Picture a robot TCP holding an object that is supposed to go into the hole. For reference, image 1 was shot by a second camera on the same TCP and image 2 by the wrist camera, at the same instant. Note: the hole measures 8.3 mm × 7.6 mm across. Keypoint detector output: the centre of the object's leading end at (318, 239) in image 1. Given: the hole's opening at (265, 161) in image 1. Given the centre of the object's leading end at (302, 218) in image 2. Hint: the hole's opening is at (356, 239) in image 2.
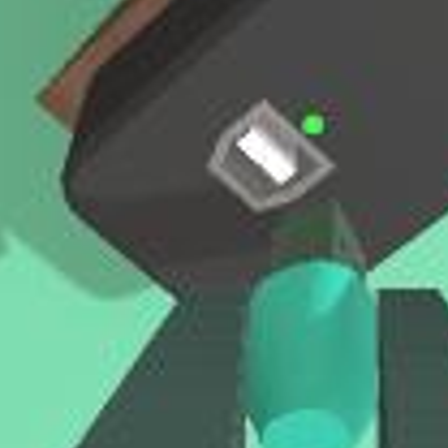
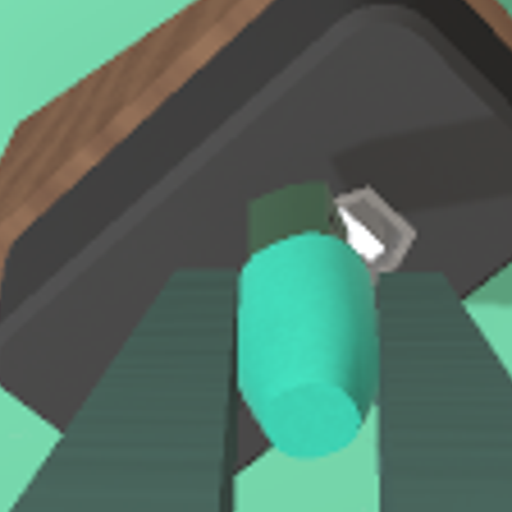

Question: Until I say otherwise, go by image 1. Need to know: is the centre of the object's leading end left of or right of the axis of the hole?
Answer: right

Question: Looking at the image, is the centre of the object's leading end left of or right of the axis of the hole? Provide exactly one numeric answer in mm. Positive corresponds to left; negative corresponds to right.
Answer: -6.0

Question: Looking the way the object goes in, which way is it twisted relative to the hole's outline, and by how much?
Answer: Clockwise, 19°

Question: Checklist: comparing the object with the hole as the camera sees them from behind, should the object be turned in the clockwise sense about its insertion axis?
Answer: No

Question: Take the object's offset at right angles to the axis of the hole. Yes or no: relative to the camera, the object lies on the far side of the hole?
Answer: Yes

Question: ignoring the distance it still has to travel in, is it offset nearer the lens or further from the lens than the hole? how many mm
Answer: further from the lens, 5.3 mm
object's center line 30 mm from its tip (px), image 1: (307, 431)
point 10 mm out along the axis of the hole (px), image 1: (260, 215)
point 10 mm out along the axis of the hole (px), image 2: (361, 294)
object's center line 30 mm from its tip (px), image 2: (311, 409)
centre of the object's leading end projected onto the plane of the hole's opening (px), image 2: (301, 189)
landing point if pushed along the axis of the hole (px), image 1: (319, 210)
